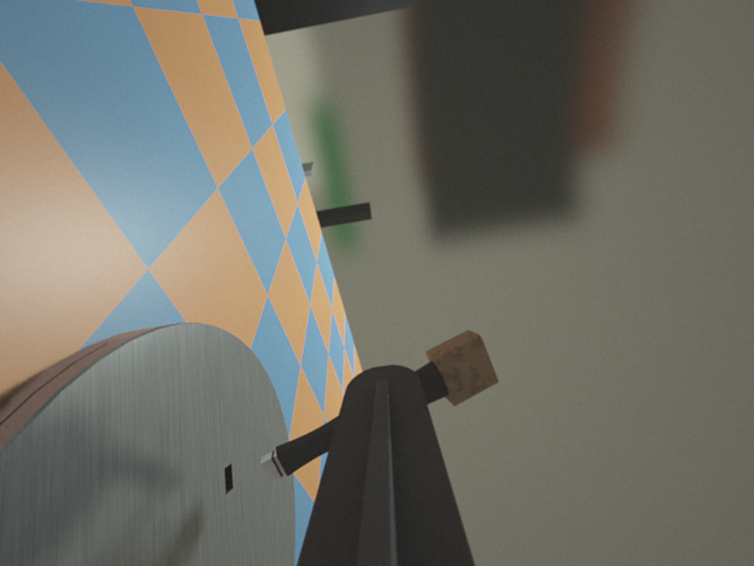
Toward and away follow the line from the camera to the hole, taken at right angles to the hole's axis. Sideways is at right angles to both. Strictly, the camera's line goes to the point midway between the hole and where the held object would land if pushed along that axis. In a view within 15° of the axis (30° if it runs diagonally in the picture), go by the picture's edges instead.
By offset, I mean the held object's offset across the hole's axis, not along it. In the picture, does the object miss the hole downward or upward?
It misses upward in the picture.
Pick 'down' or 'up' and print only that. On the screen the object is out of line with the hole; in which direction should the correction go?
down
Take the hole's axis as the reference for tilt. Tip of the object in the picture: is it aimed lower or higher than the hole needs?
lower
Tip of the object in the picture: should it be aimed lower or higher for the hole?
higher
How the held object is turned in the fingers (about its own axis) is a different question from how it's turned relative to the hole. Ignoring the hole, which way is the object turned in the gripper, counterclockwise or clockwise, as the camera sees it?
It's turned clockwise in the gripper.
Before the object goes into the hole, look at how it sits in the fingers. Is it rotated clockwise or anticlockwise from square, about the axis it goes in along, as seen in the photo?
It's rotated clockwise from square.
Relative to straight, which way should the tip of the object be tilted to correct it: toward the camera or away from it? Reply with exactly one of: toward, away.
away
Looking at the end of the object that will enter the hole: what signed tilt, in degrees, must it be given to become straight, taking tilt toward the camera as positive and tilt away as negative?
-4°
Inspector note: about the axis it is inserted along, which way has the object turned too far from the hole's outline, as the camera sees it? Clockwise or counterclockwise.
counterclockwise
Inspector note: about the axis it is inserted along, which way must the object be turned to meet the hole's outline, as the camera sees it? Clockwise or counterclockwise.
clockwise
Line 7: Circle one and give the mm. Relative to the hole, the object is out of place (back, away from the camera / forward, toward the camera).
Forward, toward the camera, 4.7 mm
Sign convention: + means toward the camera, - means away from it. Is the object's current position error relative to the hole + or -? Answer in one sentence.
The error is +.
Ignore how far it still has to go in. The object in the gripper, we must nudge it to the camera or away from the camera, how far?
Away from the camera, 4.7 mm.
